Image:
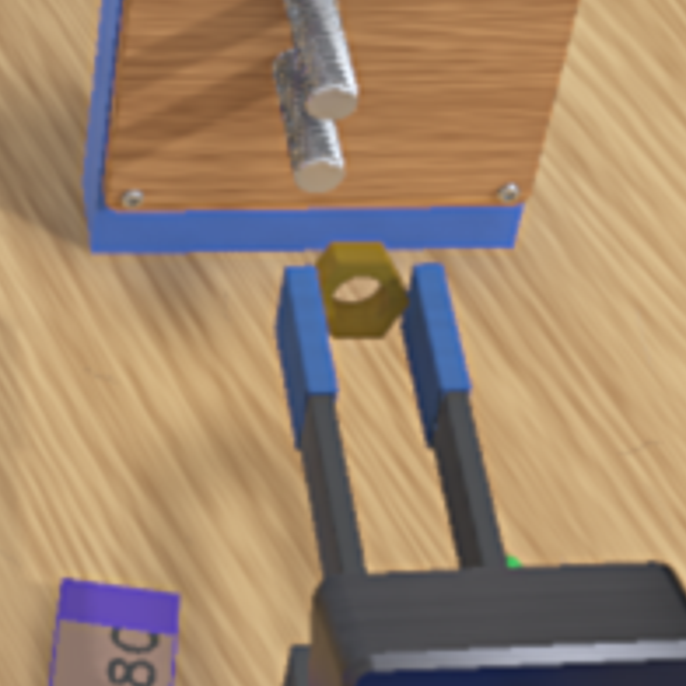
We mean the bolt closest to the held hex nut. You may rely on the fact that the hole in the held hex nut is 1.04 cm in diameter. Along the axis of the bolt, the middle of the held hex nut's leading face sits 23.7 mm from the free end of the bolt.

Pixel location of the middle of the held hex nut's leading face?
(352,277)
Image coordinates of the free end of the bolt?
(319,177)
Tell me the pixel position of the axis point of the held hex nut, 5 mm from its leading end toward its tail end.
(357,291)
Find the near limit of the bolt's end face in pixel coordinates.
(316,161)
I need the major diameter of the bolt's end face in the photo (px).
50 px
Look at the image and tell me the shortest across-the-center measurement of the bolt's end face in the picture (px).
32 px
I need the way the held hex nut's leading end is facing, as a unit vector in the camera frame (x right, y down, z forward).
[-0.01, -0.38, 0.93]
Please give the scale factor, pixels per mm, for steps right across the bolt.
5.3
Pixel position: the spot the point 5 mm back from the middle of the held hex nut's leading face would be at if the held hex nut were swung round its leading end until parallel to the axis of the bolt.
(357,298)
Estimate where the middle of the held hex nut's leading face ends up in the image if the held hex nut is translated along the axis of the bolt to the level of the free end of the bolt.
(333,179)
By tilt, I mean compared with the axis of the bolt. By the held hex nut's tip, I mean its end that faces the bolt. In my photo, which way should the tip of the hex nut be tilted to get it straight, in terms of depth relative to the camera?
Toward the camera
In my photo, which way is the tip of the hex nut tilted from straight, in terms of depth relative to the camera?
Away from the camera
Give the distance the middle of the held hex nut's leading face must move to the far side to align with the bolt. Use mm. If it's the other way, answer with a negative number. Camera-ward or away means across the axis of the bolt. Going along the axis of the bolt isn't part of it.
-1.5
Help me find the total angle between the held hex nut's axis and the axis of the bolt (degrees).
18.6 degrees
